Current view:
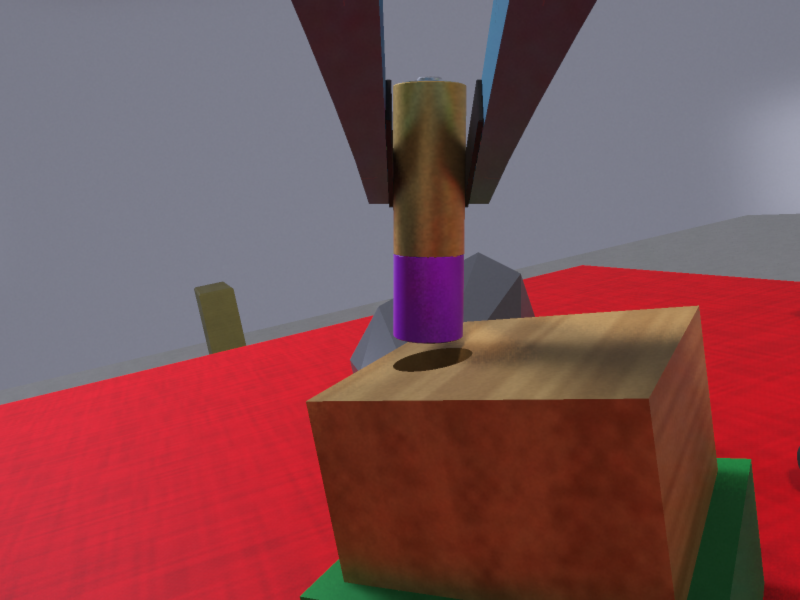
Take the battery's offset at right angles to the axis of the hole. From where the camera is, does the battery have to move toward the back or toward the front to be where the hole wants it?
front
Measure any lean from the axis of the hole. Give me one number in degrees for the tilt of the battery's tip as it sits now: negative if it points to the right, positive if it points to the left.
+10.3°
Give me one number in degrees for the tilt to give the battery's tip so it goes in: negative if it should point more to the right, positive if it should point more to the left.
-10.3°
